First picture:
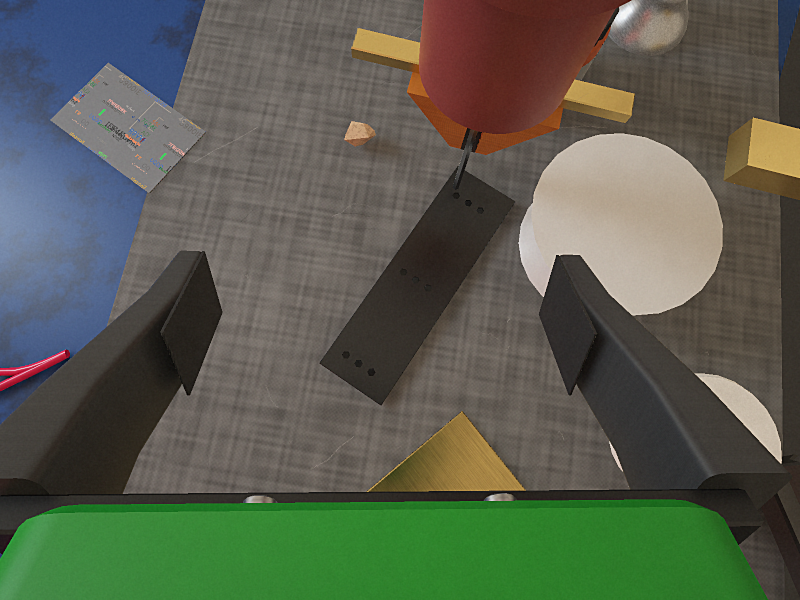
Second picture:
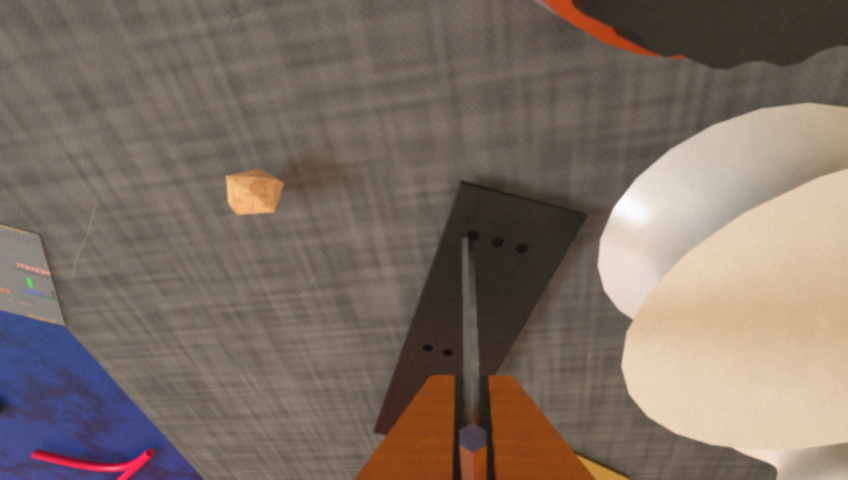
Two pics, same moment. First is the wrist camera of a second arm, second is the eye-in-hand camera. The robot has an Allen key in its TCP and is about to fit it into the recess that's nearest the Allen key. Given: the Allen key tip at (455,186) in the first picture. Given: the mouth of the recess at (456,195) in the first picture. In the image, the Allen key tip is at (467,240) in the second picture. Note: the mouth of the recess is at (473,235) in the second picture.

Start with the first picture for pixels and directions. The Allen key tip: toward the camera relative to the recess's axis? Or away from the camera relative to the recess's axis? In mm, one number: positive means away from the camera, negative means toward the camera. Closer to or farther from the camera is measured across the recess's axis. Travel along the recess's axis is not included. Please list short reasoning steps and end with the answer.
The first picture: tip at (455,186), recess at (456,195)
The second picture: tip at (467,240), recess at (473,235)
Let g be the gap along the axis, d the offset away from the first picture's camera, and s the offset to the right in the first picture
s ≈ -2.1 mm
In the first picture it looks 4.9 mm out along the axis: 0.44 g + 0.9 d + 0.01 s = 4.9
In the second picture it looks 1.7 mm out along the axis: 0.56 g - 0.83 d + 0.08 s = 1.7
Solving: g = 6.6 mm, d = 2.2 mm
So: +2.2
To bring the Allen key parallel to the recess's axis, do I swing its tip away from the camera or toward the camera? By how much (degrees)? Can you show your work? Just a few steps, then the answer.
If it were straight, the Allen key would be seen about 27° from end-on
It's seen about 24° from end-on
Its tail end leans 27 - 24 = 3° toward the camera, so its tip points away from the camera
So: 3° toward
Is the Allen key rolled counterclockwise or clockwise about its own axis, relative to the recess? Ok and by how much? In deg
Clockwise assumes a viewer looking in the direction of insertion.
19° counterclockwise
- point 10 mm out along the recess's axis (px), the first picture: (458,188)
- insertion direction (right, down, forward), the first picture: [-0.03, 0.21, 0.98]
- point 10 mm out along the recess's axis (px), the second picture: (474,252)
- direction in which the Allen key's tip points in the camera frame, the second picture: [0.07, -0.61, 0.79]
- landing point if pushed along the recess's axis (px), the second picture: (467,229)
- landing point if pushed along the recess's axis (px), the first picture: (454,191)
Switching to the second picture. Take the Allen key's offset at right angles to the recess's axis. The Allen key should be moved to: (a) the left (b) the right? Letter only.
b
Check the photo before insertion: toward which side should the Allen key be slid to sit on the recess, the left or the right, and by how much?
The right, 1.9 mm
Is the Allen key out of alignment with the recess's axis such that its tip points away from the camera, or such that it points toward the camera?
toward
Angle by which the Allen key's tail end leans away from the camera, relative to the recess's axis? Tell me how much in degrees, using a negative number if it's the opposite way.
+3
